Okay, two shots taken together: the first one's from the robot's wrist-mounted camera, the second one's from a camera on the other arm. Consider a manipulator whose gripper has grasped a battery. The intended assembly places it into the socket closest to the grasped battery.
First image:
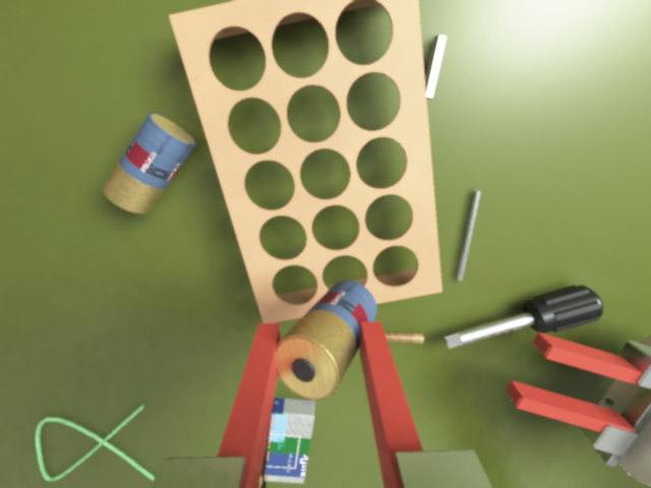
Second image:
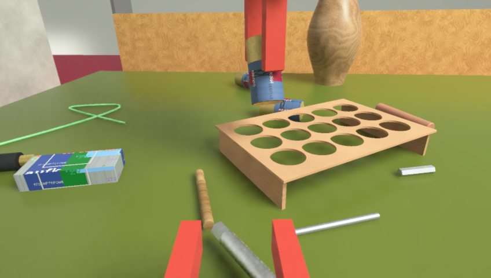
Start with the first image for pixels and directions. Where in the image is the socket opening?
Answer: [345, 276]

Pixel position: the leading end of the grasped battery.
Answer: [351, 304]

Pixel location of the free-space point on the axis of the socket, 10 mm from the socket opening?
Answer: [346, 284]

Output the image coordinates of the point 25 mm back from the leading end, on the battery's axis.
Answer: [331, 331]

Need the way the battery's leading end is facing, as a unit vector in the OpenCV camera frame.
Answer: [0.39, -0.25, 0.88]

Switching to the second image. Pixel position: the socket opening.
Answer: [266, 141]

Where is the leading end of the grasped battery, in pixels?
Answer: [268, 103]

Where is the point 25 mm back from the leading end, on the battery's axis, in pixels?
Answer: [264, 71]

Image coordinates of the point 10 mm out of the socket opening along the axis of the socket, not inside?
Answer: [266, 130]

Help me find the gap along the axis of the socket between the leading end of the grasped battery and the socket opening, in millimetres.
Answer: 33.6

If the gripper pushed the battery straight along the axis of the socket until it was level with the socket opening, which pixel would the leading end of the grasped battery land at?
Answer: [267, 141]

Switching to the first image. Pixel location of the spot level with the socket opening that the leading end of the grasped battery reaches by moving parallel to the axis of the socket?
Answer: [345, 275]

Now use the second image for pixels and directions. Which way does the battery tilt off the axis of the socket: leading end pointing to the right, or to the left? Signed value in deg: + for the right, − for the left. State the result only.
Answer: 6.8

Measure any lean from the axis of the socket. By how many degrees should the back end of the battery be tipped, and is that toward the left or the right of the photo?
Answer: 6.8°, toward the right.

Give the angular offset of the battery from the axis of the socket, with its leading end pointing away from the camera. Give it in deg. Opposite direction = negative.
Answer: -24.1

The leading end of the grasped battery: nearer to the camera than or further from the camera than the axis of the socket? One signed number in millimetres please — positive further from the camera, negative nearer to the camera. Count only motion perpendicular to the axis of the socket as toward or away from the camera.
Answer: -0.1
